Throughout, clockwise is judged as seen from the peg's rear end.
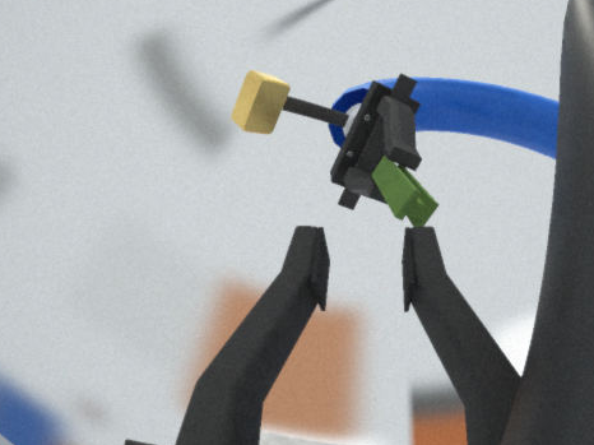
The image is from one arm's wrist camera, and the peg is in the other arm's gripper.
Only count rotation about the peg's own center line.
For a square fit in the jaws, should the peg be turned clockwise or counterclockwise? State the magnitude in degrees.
8.4 degrees clockwise
